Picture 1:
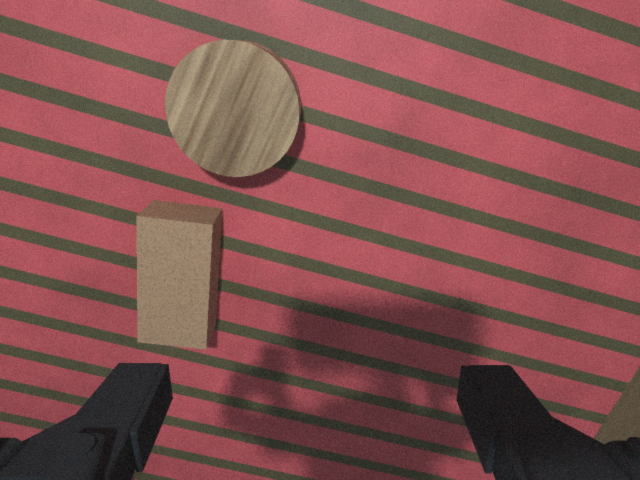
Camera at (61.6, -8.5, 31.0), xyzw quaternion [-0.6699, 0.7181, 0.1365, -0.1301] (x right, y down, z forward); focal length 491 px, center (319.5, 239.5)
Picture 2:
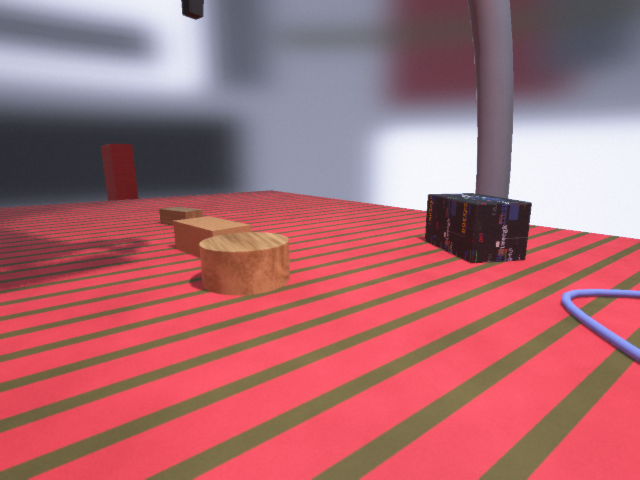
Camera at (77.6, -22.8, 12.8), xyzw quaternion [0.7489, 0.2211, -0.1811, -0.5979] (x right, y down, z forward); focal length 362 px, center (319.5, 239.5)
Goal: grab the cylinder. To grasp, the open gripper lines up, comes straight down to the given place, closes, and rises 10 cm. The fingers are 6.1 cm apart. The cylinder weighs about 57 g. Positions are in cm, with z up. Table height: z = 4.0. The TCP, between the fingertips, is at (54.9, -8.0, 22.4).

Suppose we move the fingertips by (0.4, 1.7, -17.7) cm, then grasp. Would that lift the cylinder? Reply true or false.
false

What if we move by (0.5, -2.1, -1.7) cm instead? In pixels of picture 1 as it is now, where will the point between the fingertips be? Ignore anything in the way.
(401, 314)

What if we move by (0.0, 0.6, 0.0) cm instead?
(287, 383)

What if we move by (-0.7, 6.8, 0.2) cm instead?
(3, 432)
